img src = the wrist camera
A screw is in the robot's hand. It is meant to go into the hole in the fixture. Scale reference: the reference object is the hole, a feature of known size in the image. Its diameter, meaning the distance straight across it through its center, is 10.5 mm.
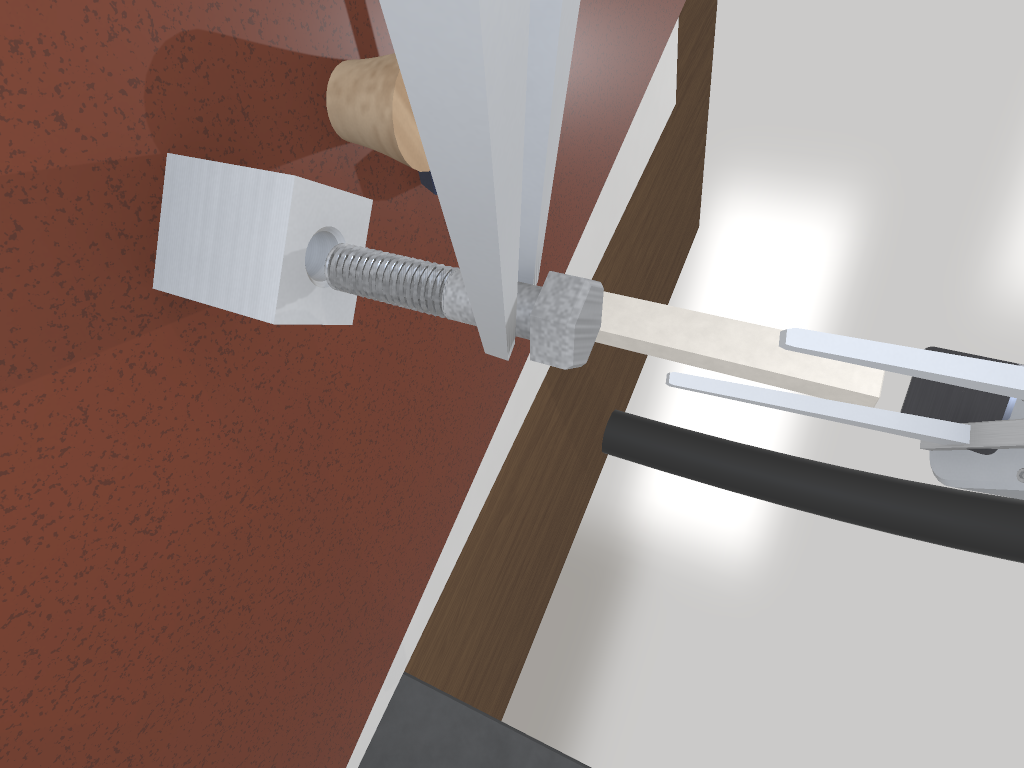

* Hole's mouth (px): (326, 257)
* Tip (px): (339, 266)
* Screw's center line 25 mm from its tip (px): (443, 291)
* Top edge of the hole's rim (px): (331, 232)
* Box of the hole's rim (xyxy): [308, 231, 343, 282]
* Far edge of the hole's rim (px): (342, 261)
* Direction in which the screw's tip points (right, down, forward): [-0.89, -0.26, 0.37]
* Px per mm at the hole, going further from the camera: 3.3
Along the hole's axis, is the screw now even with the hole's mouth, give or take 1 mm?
No
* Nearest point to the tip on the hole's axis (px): (339, 260)
